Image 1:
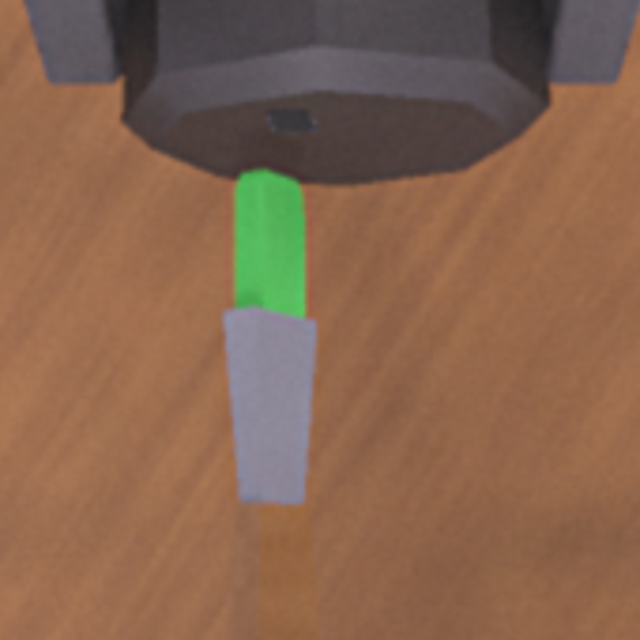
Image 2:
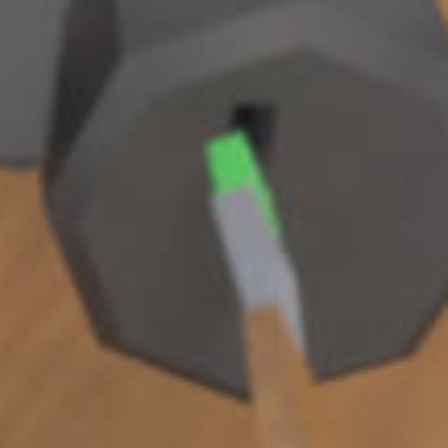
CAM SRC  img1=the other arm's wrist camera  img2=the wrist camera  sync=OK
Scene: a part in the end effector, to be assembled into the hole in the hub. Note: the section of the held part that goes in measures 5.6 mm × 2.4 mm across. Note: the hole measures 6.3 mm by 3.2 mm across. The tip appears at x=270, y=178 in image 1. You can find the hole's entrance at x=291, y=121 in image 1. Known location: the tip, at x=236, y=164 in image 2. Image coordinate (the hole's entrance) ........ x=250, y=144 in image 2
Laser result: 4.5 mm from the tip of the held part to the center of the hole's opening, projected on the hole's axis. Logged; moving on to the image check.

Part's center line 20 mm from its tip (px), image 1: x=272, y=457
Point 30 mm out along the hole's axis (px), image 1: x=294, y=540
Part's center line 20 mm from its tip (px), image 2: x=271, y=317
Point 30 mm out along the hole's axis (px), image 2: x=304, y=378
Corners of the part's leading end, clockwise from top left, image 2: x=212, y=143, x=238, y=133, x=261, y=184, x=235, y=195
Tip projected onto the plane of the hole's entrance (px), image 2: x=230, y=134
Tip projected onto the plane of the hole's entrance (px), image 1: x=270, y=119
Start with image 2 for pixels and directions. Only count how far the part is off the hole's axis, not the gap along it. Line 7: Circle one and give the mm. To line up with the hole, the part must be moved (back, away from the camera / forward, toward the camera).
Back, away from the camera, 1.2 mm
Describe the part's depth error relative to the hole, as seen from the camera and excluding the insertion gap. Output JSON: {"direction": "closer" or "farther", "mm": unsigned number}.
{"direction": "closer", "mm": 1.2}
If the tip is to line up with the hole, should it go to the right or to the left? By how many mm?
Right, 1.2 mm
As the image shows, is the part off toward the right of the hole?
No
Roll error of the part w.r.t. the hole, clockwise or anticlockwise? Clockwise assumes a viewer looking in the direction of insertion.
Anticlockwise
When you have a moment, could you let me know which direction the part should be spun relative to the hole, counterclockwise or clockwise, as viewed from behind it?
Clockwise
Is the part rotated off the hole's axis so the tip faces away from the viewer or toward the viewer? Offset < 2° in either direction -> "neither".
neither
